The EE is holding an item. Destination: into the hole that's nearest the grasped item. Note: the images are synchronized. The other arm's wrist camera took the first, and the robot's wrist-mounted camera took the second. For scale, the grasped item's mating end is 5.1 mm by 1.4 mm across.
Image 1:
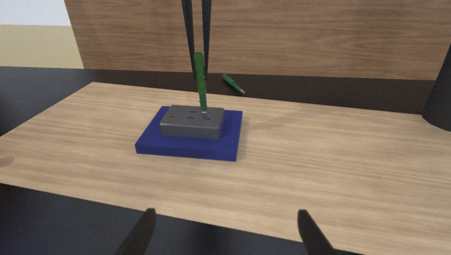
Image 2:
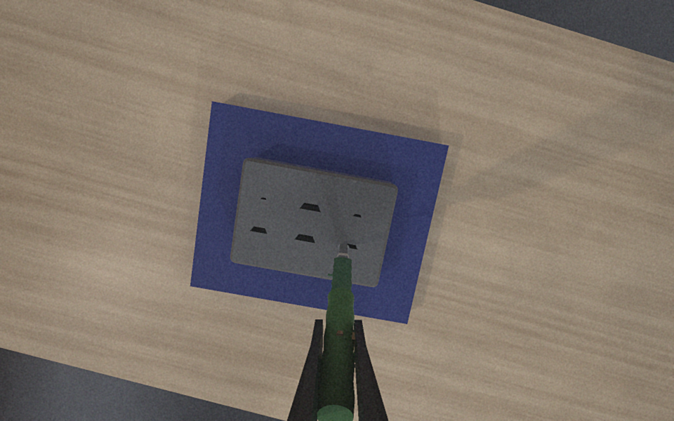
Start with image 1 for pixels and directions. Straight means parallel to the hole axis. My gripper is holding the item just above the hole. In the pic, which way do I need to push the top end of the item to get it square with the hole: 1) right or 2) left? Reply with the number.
1
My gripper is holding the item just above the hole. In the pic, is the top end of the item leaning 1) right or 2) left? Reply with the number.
2
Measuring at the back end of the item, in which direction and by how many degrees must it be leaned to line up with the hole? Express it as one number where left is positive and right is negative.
-2°
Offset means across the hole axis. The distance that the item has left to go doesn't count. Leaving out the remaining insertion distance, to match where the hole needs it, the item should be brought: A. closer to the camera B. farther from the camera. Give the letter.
A
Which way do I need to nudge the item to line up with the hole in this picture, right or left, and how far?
Right, 3.4 mm
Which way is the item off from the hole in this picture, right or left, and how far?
Left, 3.4 mm
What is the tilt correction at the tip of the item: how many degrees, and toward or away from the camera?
13° toward the camera
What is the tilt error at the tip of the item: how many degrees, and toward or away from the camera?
13° away from the camera
